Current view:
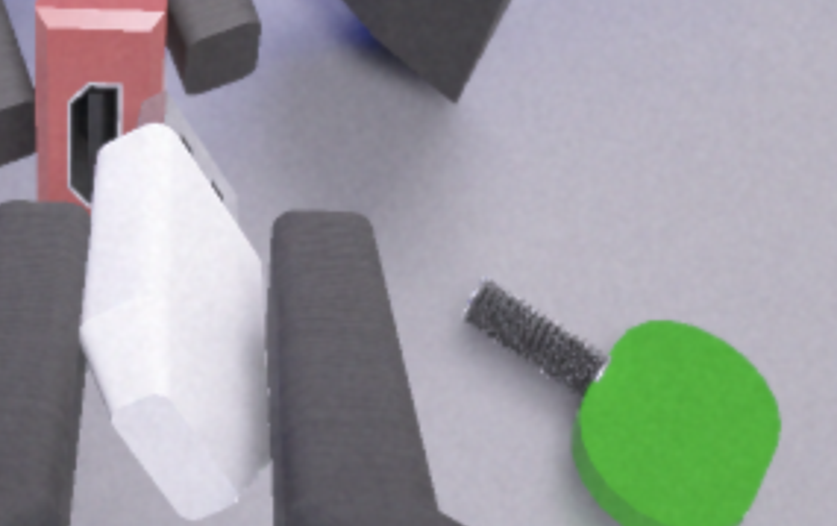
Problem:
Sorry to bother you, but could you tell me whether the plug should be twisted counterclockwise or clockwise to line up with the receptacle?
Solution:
Clockwise
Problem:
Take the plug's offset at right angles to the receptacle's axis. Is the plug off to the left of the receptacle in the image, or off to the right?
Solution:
It's off to the right.
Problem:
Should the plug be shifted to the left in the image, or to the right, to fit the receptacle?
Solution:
It should be shifted to the left.
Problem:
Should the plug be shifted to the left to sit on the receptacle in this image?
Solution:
Yes
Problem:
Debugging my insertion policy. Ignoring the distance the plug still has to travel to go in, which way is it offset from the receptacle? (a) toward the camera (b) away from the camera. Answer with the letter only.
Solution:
a
